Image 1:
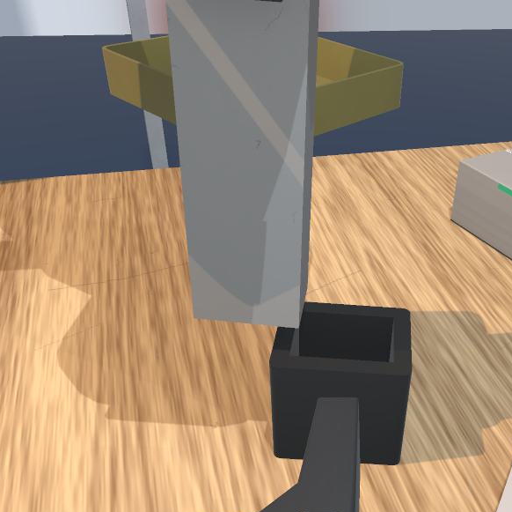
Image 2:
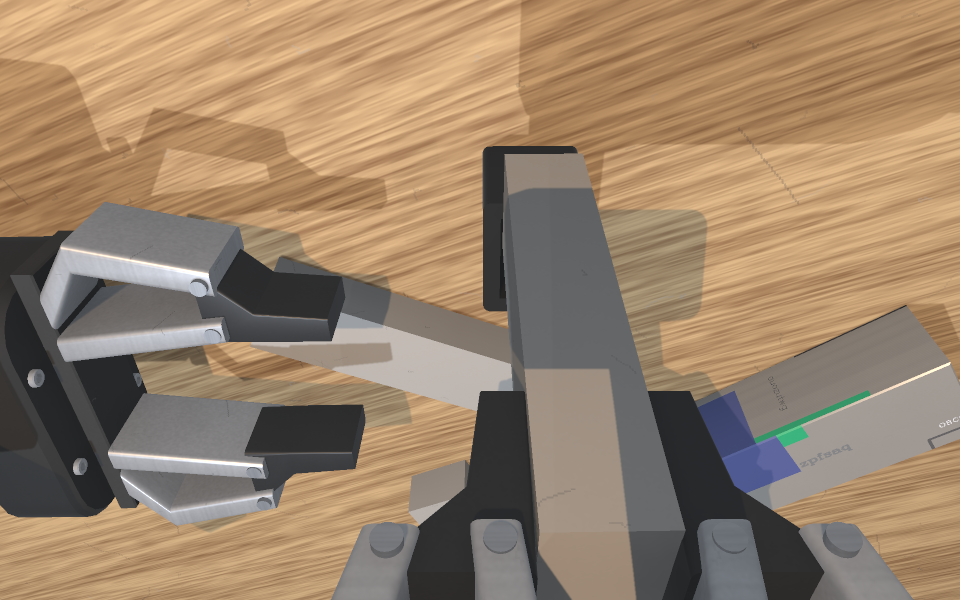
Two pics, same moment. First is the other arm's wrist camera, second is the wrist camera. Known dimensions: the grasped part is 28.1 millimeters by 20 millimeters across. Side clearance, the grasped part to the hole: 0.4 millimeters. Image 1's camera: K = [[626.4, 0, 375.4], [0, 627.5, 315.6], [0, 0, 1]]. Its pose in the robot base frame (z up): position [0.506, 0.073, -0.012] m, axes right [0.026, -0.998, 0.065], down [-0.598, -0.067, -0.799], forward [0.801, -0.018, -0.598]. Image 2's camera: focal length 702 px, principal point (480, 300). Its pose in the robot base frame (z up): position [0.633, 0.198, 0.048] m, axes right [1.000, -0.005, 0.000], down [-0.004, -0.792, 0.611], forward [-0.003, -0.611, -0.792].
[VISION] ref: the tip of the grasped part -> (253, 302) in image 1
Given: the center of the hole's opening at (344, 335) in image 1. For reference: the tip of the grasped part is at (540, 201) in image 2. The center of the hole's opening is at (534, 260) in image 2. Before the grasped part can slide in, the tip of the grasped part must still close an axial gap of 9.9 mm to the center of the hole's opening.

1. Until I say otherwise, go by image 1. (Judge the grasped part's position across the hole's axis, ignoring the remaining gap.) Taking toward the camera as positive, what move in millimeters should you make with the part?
3.2 mm
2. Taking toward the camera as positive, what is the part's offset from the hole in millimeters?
-3.2 mm
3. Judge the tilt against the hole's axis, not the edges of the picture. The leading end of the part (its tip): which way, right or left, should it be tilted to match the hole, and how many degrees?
Right, 2°
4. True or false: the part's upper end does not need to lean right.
true
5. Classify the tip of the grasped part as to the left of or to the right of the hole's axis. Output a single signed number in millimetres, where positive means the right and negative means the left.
-25.7
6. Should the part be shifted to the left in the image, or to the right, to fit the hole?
It should be shifted to the right.
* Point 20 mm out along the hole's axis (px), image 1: (346, 278)
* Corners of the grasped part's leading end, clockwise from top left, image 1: (211, 278), (307, 287), (298, 328), (193, 318)
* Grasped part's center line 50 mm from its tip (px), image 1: (249, 127)
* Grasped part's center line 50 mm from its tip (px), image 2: (560, 325)
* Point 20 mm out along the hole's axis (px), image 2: (539, 300)
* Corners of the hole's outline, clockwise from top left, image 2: (500, 218), (572, 218), (565, 298), (499, 298)
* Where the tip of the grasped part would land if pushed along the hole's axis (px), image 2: (538, 183)
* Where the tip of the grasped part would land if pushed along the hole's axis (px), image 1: (255, 329)
